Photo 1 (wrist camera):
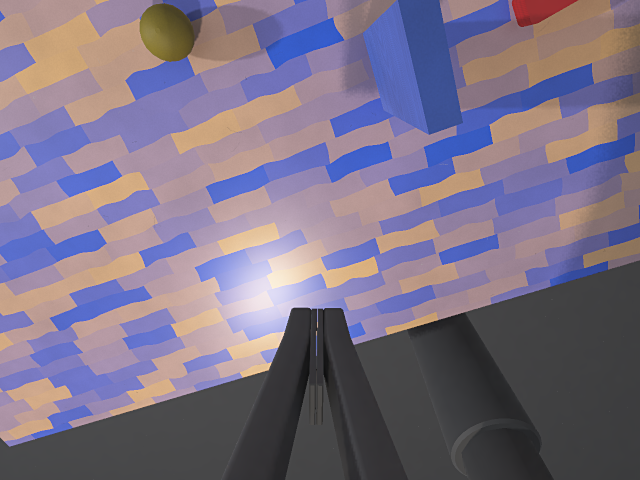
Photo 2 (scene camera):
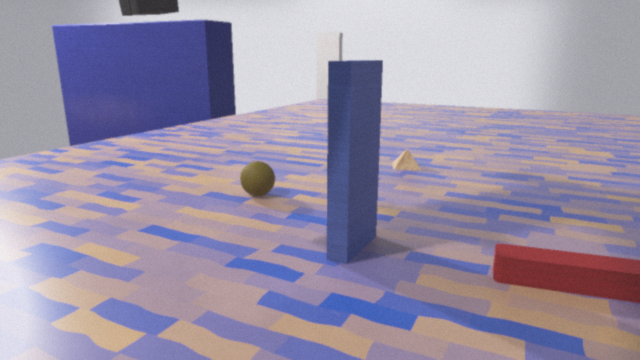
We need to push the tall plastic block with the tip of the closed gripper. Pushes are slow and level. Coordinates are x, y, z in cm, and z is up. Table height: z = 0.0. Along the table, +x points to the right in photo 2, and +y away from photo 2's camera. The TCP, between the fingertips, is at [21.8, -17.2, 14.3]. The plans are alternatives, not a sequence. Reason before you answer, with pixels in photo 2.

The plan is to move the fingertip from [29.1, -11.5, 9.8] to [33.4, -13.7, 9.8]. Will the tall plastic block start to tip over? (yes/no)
Center of mass: [355, 159]
Path: [302, 95] to [371, 99]
The push is 9.8 cm up, and the edge of the base is 0.7 cm past the center of mass.
Tipping takes table friction over about 0.1, and most tables have more.
Answer: yes

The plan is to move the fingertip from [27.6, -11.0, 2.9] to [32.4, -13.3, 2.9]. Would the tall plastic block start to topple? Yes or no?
Center of mass: [355, 159]
Path: [282, 194] to [352, 205]
The push is 2.9 cm up, and the edge of the base is 0.7 cm past the center of mass.
Tipping takes table friction over about 0.2, and most tables have more.
Answer: Yes
